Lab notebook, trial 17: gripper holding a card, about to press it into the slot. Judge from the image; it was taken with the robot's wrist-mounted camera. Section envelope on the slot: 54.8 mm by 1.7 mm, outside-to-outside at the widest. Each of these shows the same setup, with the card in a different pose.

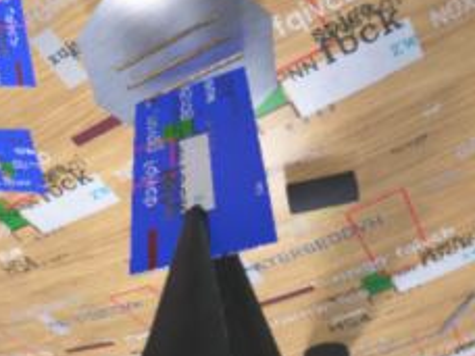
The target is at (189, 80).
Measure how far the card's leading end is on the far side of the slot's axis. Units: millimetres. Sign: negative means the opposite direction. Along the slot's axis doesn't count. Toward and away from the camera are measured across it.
0.2

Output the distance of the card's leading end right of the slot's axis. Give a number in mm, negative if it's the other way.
0.2

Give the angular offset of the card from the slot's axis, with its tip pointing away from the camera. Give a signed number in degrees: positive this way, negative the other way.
-12

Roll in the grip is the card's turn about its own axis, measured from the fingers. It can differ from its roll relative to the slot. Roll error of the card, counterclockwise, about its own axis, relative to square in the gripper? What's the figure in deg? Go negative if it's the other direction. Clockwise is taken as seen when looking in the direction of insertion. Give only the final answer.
-23

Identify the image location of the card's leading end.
(188, 85)

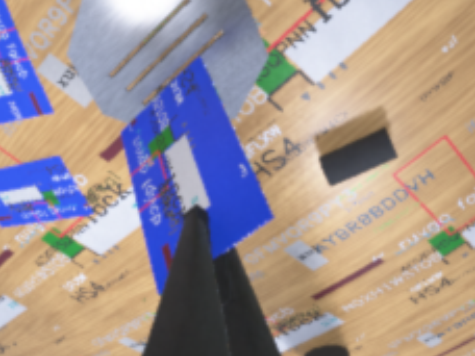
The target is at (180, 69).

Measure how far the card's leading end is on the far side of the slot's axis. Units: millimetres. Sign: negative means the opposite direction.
10.0

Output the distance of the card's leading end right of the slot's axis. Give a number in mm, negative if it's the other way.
-7.0

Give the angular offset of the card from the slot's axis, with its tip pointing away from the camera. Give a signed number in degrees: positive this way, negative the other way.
-6

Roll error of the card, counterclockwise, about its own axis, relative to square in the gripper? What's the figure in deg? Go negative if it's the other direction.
1

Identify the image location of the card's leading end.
(158, 95)

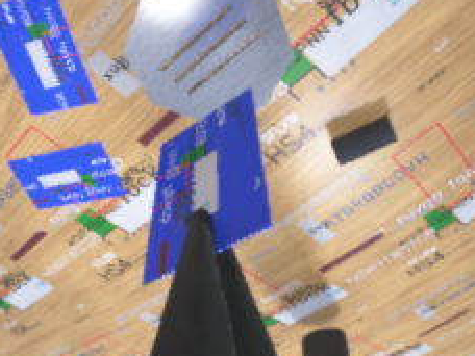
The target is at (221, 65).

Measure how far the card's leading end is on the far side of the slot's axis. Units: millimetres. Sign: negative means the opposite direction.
5.6

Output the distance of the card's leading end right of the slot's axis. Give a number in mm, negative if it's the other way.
-7.4

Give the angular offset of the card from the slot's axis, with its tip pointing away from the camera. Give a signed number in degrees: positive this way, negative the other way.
1

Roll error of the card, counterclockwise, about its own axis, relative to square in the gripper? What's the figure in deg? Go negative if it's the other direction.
-7

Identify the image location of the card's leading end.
(204, 117)

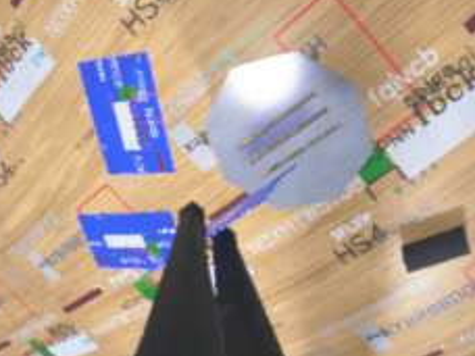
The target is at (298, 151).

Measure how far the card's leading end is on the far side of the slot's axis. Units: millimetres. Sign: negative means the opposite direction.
14.8

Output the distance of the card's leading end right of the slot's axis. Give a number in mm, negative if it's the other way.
-15.2

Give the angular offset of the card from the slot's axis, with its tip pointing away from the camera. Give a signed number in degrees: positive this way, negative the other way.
18

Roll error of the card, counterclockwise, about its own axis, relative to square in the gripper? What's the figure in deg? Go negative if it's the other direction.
-5

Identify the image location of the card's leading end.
(254, 194)
